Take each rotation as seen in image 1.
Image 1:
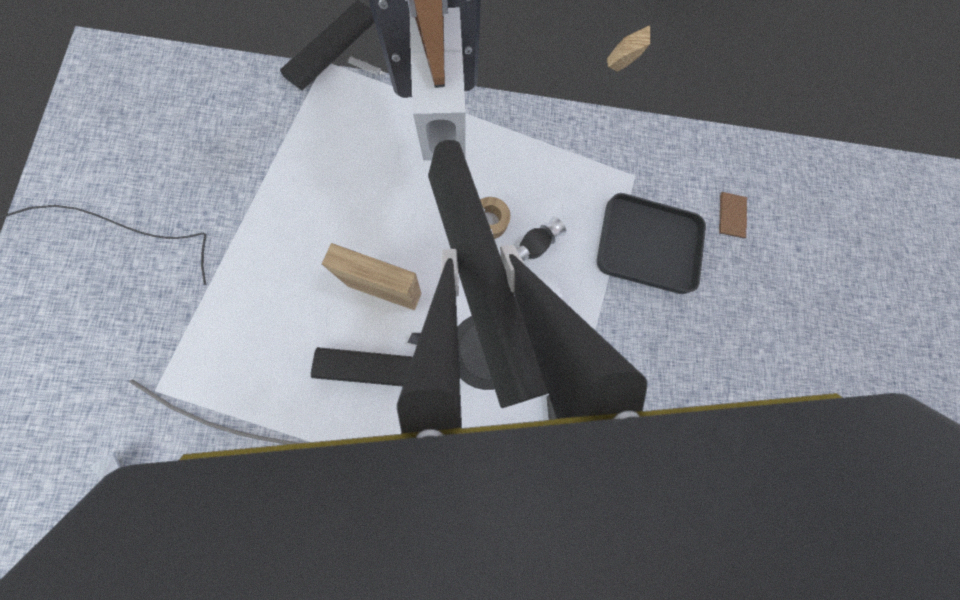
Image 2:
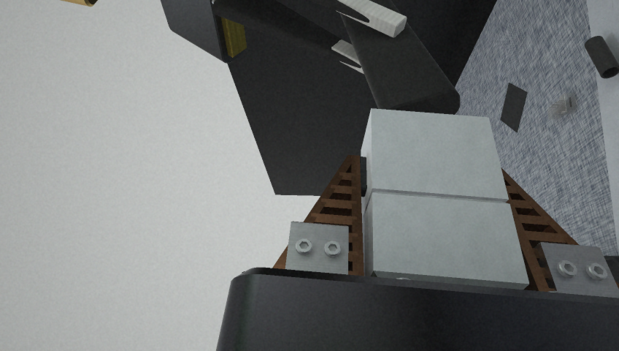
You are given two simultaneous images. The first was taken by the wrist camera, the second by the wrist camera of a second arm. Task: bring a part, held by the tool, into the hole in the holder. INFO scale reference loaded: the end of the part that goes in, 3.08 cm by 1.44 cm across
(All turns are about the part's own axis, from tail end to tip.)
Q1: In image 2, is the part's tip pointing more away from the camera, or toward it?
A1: toward
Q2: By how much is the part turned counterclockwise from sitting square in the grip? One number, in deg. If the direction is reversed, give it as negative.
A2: -17
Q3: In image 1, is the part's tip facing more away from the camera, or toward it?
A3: away
